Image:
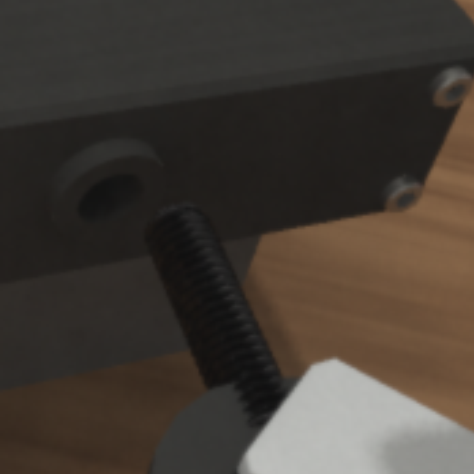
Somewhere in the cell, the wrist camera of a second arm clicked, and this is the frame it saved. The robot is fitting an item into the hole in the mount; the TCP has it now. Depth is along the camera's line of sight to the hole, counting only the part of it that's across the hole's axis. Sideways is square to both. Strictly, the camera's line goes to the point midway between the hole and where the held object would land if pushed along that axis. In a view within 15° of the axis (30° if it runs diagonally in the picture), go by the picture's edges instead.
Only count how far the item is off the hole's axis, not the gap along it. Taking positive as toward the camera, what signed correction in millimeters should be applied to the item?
-4.5 mm
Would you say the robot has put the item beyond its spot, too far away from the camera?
No
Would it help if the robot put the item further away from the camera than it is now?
Yes
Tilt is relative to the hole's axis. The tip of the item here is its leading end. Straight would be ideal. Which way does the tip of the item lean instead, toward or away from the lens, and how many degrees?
Away from the lens, 4°
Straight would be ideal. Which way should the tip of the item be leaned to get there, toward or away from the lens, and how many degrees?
Toward the lens, 4°
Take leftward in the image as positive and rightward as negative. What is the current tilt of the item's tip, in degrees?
-4°
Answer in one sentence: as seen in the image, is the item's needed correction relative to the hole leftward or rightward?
Its needed correction is leftward.
